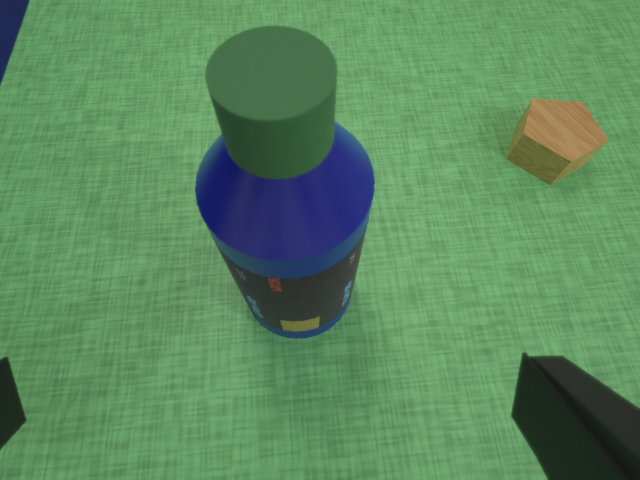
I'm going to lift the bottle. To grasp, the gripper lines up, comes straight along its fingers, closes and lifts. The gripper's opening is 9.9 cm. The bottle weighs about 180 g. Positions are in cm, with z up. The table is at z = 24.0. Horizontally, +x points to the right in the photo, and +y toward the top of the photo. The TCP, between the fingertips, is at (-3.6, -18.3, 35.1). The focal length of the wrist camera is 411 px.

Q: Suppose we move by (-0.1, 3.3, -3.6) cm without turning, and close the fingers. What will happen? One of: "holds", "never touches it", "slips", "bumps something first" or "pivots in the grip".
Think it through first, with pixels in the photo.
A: Open fingertips: (123, 291) and (440, 288)
Their height above the table: 7.5 cm
Way in: clear.
The fingers overlap it by 0.5 cm from their tips.
They meet a corner or a slope.
That's too steep for friction to hold.
Answer: slips

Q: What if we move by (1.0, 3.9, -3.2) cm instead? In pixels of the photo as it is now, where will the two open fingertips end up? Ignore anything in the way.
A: (160, 267) and (478, 265)
